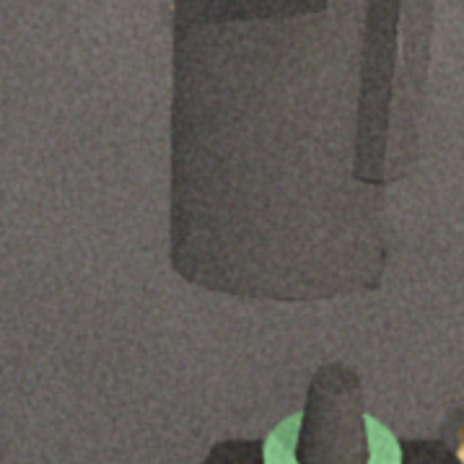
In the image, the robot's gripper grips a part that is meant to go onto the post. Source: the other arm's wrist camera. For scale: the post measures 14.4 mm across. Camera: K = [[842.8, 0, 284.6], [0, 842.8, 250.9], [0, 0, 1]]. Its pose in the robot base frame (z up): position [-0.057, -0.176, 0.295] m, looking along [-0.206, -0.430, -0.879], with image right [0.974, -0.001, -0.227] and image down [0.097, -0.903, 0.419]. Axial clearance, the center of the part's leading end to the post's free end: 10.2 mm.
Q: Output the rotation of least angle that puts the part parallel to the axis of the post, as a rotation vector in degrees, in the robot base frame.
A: [13, 0, 1]
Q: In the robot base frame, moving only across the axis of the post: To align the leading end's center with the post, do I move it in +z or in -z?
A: +z
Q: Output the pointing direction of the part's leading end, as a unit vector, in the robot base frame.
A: [-0.03, -0.99, 0.14]
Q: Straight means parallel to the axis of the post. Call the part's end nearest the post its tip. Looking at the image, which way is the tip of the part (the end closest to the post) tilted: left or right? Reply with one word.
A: left
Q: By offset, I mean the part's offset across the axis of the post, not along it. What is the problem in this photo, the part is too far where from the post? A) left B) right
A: A
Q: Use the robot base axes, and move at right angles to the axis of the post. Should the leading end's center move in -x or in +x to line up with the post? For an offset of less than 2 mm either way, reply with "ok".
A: +x
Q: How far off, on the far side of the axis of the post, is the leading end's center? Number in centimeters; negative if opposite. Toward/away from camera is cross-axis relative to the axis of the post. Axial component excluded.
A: 0.29
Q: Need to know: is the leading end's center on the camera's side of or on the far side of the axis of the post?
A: far side
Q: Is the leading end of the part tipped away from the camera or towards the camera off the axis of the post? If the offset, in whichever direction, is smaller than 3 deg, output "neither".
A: towards
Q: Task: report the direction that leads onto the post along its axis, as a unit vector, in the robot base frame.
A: [-0.02, -1.00, -0.08]
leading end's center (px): (274, 263)
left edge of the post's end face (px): (310, 377)
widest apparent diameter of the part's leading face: 209 px
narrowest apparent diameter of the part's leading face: 67 px
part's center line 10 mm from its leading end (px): (280, 149)
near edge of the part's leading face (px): (271, 301)
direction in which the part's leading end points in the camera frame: [-0.06, 0.95, 0.31]
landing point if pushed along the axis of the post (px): (275, 357)
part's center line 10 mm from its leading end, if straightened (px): (273, 157)
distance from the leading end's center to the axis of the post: 0.61 cm
